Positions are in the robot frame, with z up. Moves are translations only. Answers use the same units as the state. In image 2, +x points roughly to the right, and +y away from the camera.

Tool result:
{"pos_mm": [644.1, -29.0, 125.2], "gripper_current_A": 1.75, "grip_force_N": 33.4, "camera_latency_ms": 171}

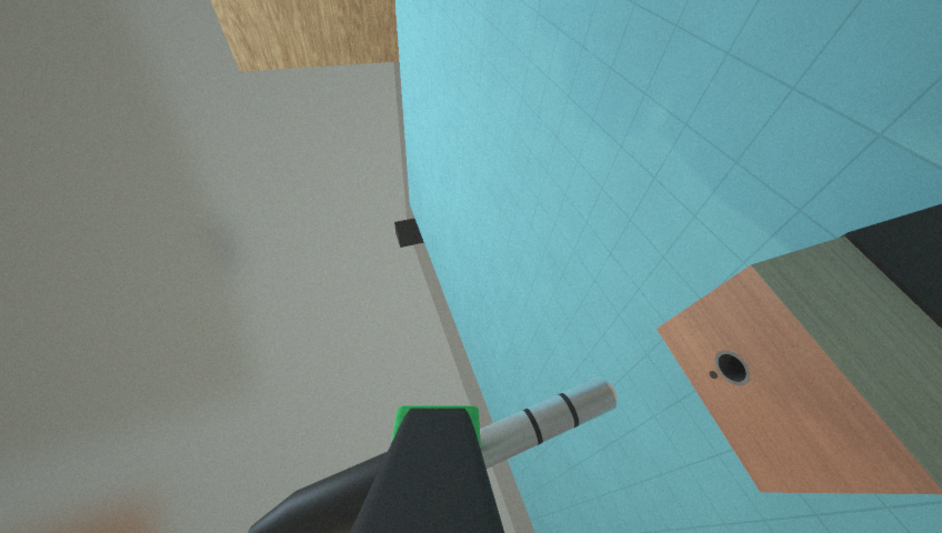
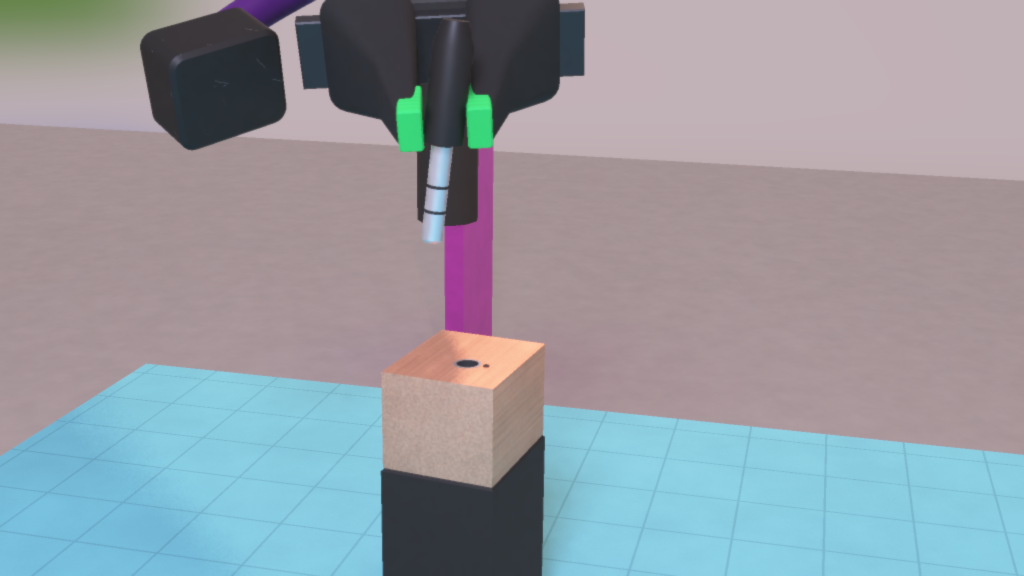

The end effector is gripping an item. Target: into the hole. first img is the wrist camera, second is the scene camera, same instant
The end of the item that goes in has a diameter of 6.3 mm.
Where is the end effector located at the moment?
[644.1, -29.0, 125.2]

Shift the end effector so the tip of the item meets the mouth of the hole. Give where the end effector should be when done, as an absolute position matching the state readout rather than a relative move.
[654.9, -28.7, 86.7]

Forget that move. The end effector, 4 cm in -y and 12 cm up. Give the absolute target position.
[644.1, -69.0, 245.2]
